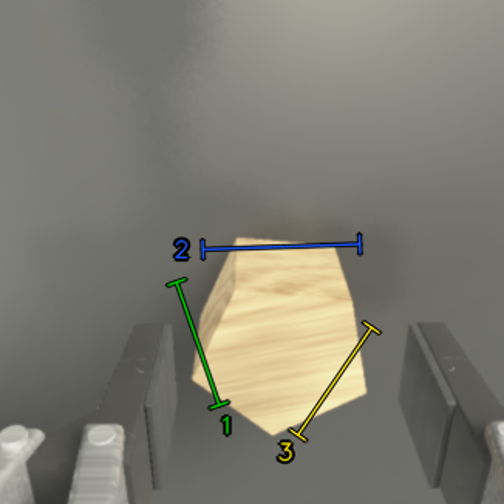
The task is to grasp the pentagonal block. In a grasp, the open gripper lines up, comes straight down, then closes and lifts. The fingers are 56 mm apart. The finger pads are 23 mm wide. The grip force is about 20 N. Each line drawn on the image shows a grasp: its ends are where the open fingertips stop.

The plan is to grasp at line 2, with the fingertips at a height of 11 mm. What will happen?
It's held firmly, and lifts cleanly.
